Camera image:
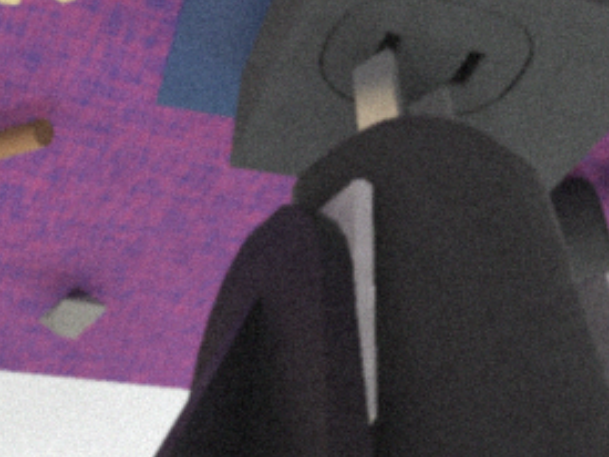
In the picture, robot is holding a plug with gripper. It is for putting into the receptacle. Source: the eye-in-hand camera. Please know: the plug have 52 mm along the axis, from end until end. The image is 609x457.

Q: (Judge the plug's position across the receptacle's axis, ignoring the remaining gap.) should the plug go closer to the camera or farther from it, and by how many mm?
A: closer to the camera, 2.5 mm
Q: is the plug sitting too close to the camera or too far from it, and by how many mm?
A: too far from the camera, 2.5 mm
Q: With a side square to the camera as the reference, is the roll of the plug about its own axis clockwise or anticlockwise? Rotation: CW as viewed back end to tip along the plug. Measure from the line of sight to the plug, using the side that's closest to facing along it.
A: Anticlockwise
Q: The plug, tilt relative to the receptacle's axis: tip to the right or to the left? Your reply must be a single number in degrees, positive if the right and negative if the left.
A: -3
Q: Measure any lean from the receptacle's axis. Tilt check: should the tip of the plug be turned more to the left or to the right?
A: right
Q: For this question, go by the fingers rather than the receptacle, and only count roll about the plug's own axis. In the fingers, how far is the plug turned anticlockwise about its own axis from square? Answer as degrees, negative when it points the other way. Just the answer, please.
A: -13
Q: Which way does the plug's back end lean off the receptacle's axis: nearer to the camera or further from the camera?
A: Further
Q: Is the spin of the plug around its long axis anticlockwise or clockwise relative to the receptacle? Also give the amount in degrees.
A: Clockwise, 27 degrees
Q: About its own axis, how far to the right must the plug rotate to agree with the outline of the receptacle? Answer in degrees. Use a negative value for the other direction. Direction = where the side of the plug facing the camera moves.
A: -27
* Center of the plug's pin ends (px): [401, 78]
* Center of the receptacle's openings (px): [427, 60]
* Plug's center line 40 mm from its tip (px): [459, 411]
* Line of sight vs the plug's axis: 53 degrees
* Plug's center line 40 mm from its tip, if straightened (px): [439, 411]
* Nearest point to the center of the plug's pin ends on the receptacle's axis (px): [427, 63]
